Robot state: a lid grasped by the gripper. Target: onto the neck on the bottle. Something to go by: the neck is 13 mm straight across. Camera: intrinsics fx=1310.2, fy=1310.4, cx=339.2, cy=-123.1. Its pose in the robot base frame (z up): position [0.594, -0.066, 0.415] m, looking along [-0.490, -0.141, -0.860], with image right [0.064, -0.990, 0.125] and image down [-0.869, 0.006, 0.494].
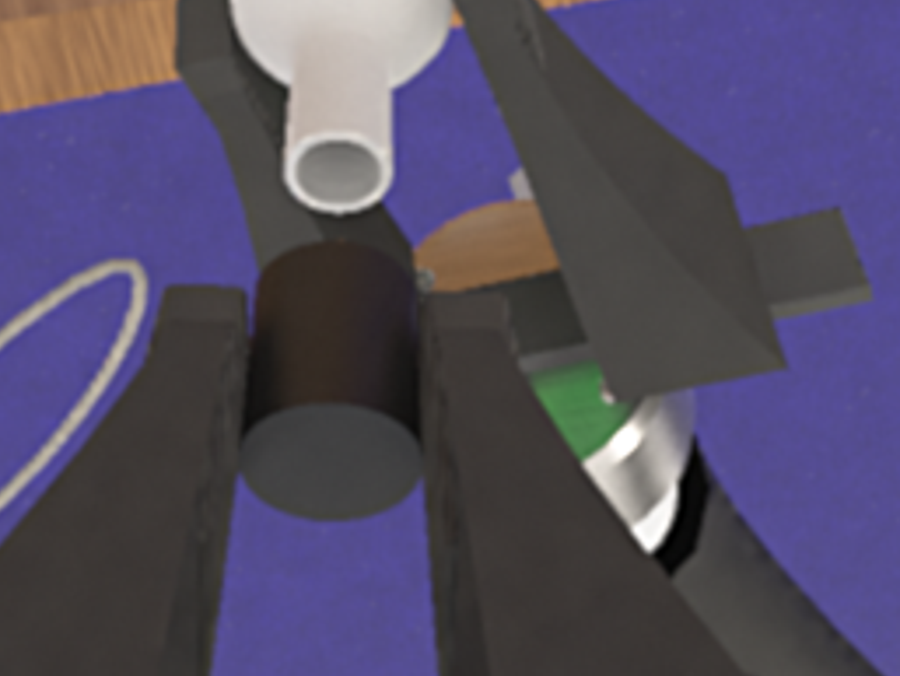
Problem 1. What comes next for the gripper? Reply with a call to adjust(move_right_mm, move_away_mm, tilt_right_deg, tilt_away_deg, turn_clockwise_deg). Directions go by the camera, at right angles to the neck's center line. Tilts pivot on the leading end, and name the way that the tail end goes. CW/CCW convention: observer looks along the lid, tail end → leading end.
adjust(0.0, 0.0, 0, 0, 0)
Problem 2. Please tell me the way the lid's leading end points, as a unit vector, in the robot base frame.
[0.02, -0.14, -0.99]
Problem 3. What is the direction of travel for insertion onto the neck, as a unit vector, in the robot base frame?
[0.02, -0.14, -0.99]
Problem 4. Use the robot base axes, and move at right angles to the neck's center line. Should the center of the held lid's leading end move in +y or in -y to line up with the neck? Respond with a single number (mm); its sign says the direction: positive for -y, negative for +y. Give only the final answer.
0.0
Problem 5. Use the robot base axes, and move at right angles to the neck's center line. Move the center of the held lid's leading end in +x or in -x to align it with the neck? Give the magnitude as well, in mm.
0.0 mm
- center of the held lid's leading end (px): [334, 297]
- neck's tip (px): [338, 173]
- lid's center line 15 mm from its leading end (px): [331, 417]
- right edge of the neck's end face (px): [391, 174]
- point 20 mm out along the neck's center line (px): [334, 304]
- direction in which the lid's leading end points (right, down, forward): [0.02, -0.51, 0.86]
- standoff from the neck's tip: 19.0 mm
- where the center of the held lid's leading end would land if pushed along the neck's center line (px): [338, 173]
